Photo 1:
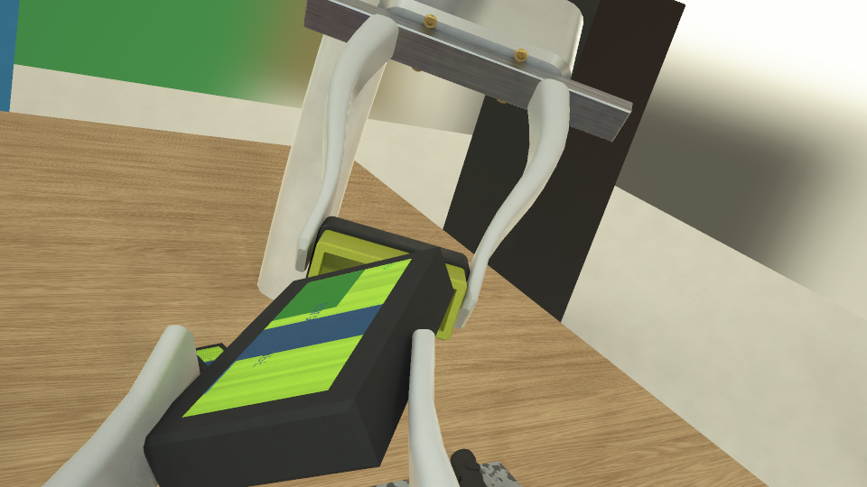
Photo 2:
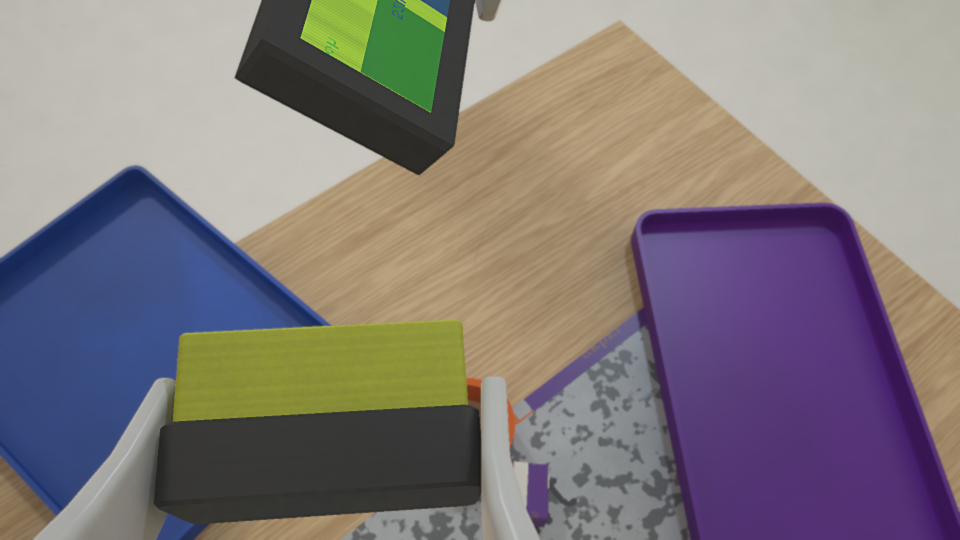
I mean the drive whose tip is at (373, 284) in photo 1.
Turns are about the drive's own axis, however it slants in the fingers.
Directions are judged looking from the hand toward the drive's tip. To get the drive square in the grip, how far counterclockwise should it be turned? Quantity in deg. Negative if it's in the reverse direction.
-18.2

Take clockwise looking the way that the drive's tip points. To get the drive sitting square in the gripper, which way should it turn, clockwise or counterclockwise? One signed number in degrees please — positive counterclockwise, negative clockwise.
-18.2

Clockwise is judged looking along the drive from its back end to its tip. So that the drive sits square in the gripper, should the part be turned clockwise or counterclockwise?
Clockwise

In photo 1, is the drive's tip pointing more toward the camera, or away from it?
Away

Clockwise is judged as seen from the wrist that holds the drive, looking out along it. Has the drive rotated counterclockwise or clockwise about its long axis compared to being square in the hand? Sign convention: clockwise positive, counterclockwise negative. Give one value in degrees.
-18.2
